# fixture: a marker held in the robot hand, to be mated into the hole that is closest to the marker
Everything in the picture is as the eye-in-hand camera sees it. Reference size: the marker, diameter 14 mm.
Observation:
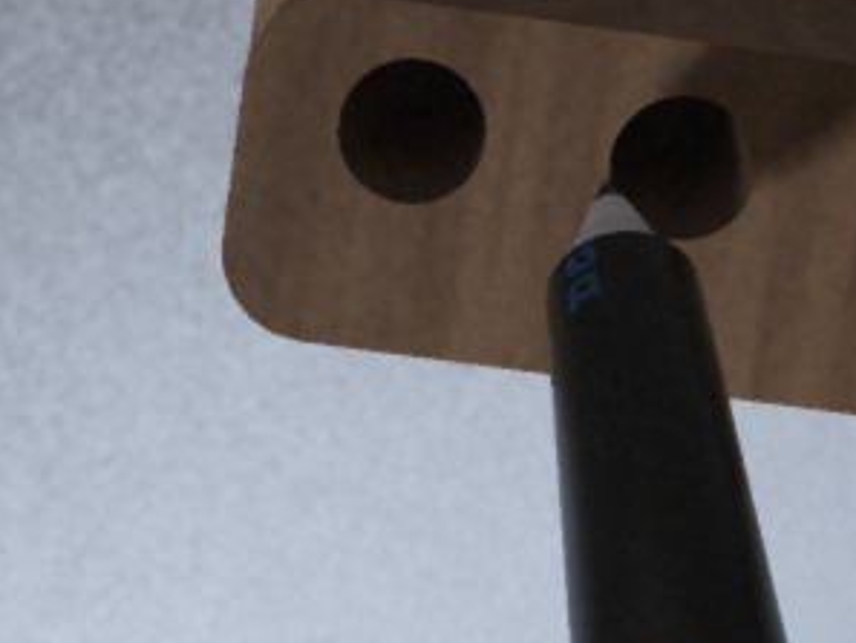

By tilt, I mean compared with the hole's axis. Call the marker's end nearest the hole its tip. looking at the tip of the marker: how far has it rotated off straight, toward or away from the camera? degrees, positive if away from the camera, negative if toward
-15.0°
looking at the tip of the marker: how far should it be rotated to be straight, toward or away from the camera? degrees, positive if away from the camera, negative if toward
+15.0°
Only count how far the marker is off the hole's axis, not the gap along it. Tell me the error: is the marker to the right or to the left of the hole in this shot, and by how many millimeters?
To the left, 7.9 millimeters
